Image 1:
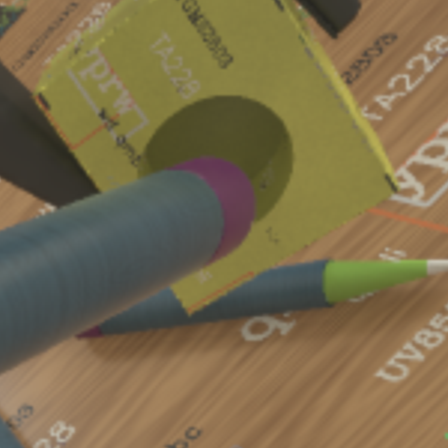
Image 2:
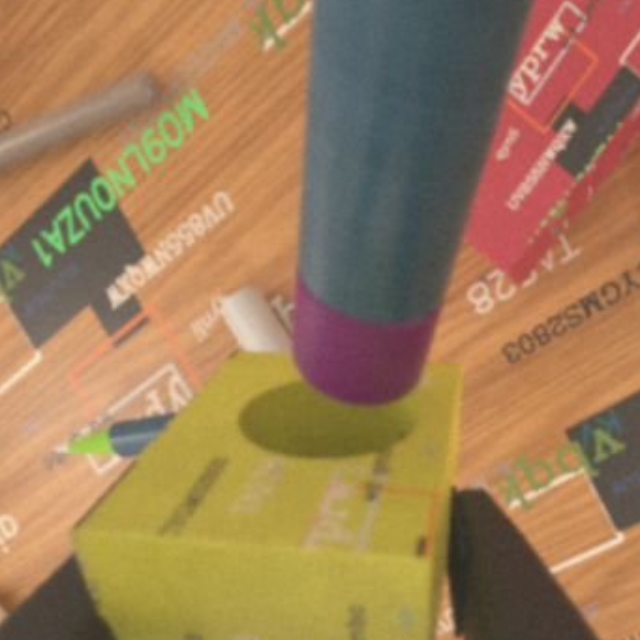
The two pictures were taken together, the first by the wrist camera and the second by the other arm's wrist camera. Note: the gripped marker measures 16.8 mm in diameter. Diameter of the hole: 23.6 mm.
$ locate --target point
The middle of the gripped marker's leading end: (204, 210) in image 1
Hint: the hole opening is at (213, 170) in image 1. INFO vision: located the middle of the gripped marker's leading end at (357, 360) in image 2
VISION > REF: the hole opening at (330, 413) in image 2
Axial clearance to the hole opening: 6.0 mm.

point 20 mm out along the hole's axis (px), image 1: (214, 212)
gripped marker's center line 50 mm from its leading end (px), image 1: (49, 279)
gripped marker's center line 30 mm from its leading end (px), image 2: (403, 105)
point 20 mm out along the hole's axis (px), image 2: (317, 246)
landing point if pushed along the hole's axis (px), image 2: (359, 404)
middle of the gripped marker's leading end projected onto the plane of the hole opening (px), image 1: (205, 198)
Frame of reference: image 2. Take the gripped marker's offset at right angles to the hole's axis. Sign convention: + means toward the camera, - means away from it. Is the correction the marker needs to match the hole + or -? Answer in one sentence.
The correction is +.
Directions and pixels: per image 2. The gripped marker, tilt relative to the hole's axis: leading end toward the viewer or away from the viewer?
away
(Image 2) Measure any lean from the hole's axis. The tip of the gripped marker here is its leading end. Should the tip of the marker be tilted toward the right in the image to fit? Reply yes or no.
yes
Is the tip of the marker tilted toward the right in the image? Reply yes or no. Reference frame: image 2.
no
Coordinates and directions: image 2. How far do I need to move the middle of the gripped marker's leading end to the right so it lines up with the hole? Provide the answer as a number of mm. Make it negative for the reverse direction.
-3.9
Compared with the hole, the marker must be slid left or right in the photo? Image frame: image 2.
Left
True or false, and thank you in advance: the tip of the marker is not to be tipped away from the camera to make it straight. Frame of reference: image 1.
True
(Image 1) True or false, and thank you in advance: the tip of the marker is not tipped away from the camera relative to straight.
False
